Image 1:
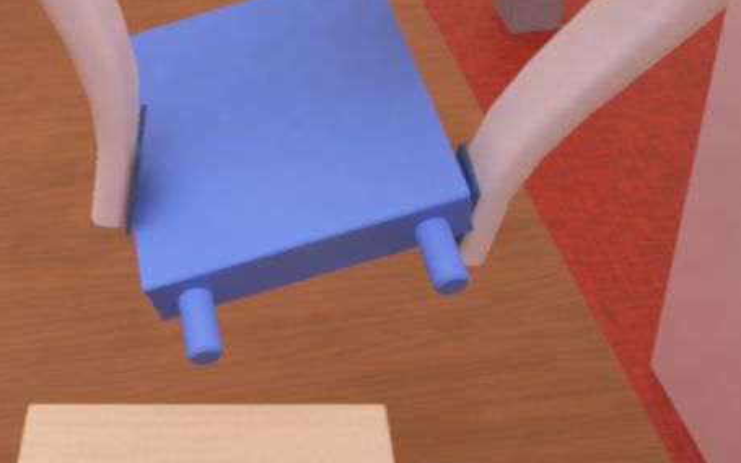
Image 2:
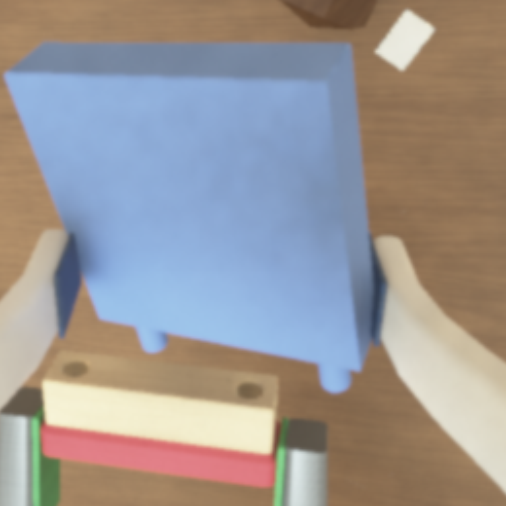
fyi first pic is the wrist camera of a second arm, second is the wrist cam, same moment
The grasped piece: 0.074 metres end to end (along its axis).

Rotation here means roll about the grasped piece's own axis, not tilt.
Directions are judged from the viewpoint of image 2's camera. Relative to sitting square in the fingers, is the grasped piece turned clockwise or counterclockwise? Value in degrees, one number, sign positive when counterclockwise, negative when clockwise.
-22.8
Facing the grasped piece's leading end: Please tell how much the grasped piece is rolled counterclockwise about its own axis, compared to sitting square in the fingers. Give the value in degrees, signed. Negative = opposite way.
22.8
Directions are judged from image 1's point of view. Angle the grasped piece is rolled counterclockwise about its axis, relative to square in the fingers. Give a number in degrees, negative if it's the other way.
22.8
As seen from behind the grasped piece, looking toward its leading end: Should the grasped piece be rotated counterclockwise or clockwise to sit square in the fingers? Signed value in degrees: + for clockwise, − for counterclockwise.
-22.8
